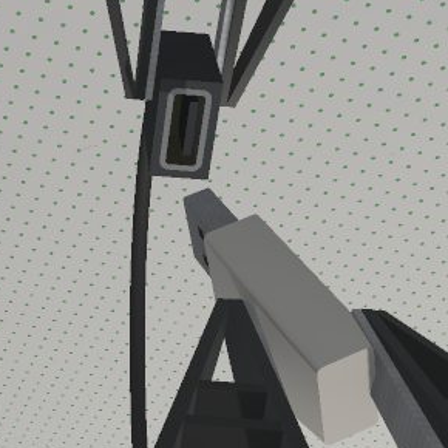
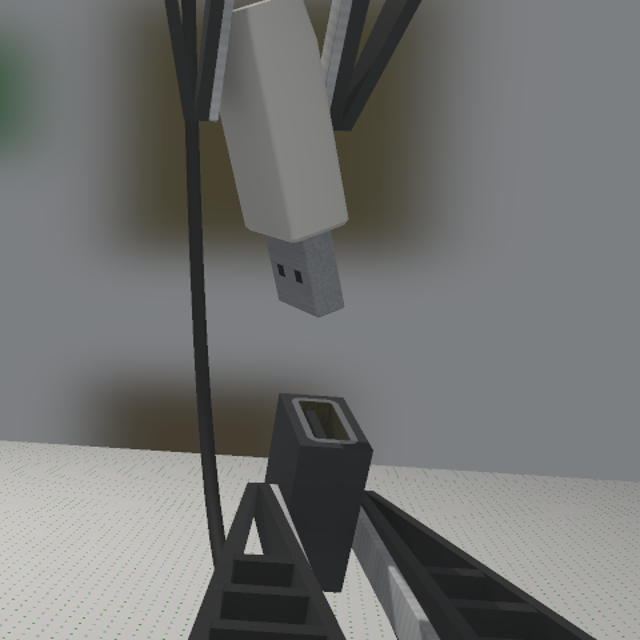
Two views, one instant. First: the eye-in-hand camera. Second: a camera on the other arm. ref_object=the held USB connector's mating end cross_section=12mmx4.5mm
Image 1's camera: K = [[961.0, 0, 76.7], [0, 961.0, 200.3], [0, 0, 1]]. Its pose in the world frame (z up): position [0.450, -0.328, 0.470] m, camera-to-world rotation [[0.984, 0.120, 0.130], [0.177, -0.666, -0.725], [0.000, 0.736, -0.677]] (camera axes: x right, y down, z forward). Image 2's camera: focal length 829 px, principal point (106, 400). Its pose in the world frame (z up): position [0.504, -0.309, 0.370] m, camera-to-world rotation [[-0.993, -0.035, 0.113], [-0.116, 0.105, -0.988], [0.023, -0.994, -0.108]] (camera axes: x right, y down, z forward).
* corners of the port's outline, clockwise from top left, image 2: (297, 400), (331, 402), (351, 441), (314, 438)
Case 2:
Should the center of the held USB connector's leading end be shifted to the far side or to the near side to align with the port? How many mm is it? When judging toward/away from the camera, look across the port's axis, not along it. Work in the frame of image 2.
near side, 7.8 mm
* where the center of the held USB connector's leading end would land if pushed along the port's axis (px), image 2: (294, 393)
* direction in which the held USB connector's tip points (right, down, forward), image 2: [0.28, 0.88, 0.39]
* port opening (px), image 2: (323, 419)
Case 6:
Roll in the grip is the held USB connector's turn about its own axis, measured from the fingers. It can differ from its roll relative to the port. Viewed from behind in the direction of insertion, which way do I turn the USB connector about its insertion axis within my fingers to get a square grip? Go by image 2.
Clockwise
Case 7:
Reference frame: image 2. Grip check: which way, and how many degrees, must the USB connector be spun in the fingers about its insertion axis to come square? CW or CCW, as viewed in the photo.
CW 18°
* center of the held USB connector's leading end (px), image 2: (310, 304)
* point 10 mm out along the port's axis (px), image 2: (335, 356)
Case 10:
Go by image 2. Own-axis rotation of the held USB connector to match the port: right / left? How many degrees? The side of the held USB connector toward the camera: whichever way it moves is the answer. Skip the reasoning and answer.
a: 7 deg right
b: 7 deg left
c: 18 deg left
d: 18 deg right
c
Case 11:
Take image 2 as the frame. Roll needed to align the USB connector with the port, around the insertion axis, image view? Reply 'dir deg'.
cw 18
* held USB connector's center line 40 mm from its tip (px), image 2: (253, 18)
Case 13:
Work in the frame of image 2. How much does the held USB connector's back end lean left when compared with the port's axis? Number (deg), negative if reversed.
19
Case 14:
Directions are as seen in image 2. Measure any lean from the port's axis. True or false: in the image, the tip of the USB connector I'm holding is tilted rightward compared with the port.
True
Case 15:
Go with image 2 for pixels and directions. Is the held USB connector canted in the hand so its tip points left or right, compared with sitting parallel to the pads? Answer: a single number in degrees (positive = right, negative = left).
20
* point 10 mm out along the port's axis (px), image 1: (190, 157)
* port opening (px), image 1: (185, 130)
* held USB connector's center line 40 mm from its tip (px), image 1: (341, 389)
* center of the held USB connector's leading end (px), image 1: (201, 222)
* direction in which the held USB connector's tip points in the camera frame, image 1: [-0.32, -0.48, 0.81]
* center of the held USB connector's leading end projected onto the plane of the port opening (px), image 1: (193, 179)
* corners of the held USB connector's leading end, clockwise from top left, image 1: (181, 196), (208, 186), (219, 247), (193, 257)
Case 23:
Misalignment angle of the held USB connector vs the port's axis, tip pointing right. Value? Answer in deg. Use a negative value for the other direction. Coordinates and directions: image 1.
-19
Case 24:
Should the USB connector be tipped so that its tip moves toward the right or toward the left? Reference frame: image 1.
Its tip should move toward the right.
